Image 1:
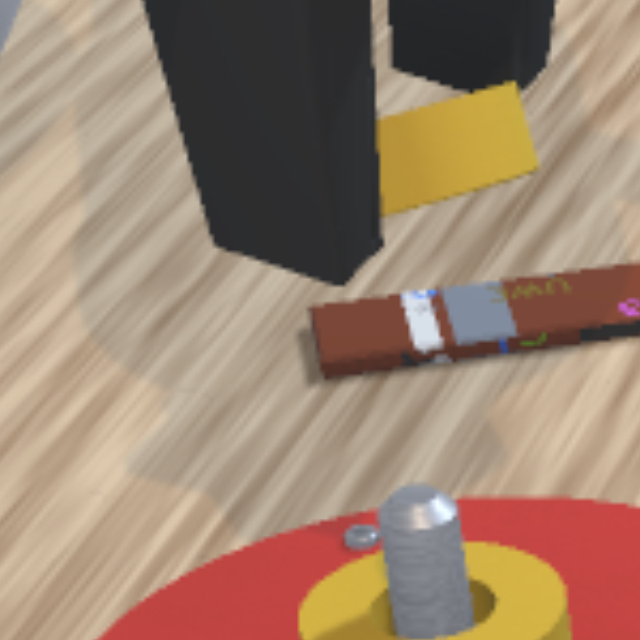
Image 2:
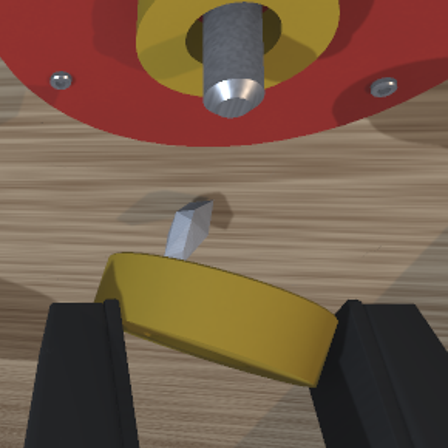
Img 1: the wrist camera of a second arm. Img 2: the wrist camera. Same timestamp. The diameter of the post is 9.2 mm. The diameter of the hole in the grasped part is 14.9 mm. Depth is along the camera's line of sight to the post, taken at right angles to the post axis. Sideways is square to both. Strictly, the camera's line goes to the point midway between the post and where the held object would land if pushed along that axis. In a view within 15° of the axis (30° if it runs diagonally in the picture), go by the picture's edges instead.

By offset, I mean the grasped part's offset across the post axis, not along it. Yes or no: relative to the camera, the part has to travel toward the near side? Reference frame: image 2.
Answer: No
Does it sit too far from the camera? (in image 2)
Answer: No.
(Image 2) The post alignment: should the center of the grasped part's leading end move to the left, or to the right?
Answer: right
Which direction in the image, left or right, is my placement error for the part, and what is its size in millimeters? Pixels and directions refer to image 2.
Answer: Left, 2.5 mm
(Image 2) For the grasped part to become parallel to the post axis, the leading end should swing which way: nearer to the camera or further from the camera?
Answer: further
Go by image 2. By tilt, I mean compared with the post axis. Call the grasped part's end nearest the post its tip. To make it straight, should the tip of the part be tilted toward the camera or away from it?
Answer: The tip should be tilted 13.6° away from the camera.
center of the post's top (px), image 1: (414, 494)
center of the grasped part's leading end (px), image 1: (400, 208)
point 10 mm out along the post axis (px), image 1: (402, 413)
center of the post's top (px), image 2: (233, 107)
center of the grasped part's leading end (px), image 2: (216, 288)
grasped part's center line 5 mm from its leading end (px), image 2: (205, 322)
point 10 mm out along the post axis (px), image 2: (234, 161)
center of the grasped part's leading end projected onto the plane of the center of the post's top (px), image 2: (216, 99)
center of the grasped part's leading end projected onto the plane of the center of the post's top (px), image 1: (441, 483)
